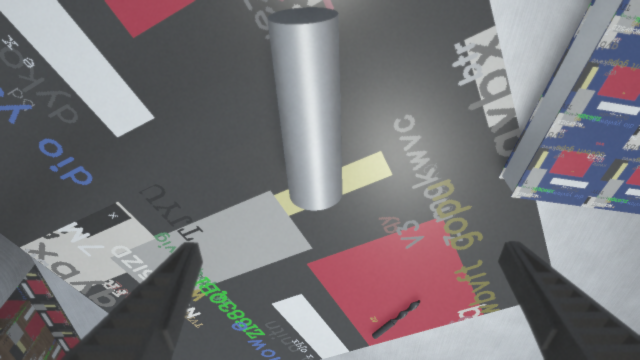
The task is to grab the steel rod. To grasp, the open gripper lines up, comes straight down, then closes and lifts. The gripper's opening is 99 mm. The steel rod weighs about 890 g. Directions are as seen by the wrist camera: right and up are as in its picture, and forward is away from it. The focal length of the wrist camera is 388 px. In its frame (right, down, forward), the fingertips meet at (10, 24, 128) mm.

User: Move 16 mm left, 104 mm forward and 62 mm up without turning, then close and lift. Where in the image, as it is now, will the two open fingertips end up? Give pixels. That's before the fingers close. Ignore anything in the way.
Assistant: (227, 115) and (393, 115)

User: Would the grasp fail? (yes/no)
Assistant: no

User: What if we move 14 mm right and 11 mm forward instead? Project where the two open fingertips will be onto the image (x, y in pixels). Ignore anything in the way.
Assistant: (250, 246) and (527, 245)

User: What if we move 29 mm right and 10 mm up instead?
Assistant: (289, 221) and (589, 221)
